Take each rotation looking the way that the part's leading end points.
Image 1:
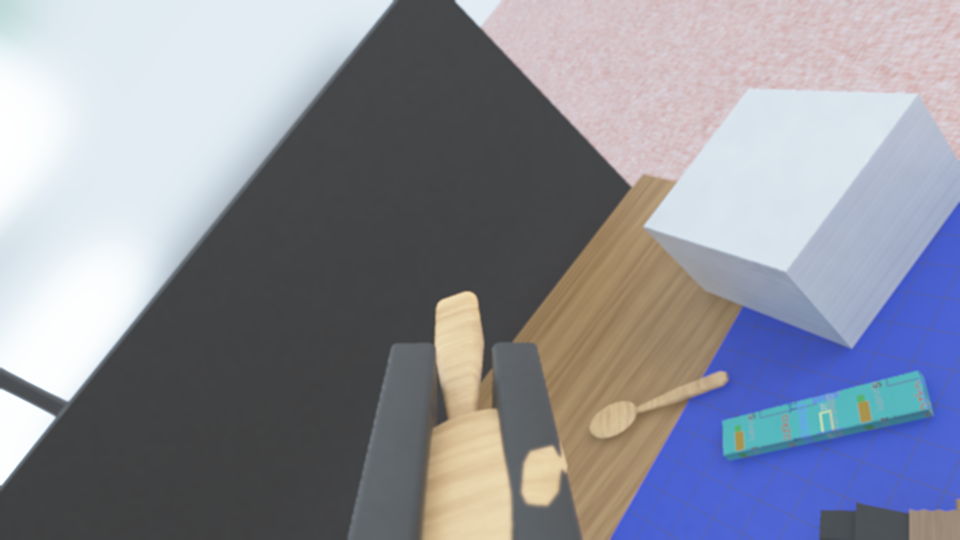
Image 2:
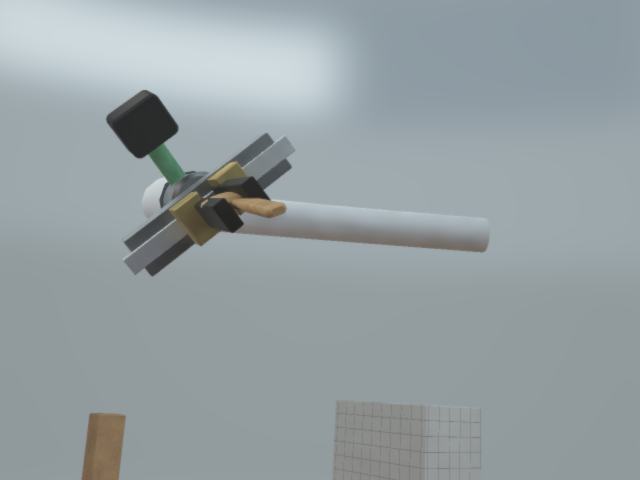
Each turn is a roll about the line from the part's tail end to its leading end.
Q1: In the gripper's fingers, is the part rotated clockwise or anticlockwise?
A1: anticlockwise
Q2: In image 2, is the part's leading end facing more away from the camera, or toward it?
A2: toward
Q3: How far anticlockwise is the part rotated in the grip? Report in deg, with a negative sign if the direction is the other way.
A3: +19.6
